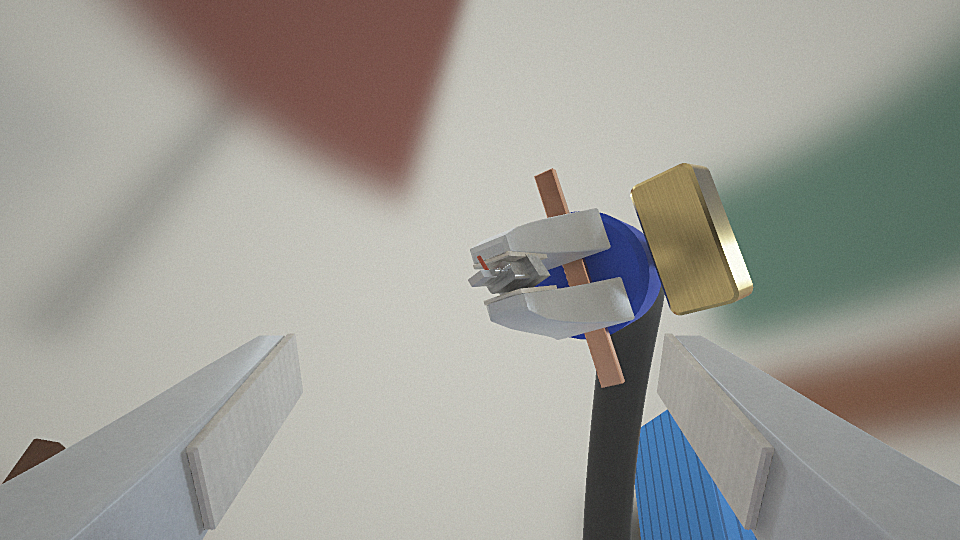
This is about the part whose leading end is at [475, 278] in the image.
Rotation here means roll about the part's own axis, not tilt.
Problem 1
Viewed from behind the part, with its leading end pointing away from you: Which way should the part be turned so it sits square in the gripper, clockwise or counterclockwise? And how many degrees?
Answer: counterclockwise, 16°
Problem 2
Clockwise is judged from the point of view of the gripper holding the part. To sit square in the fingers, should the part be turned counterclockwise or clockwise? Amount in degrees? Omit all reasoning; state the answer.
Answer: counterclockwise, 16°
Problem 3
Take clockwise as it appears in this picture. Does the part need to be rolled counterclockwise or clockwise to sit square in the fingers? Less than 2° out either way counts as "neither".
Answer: clockwise
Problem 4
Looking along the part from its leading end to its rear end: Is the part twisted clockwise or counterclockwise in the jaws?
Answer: counterclockwise
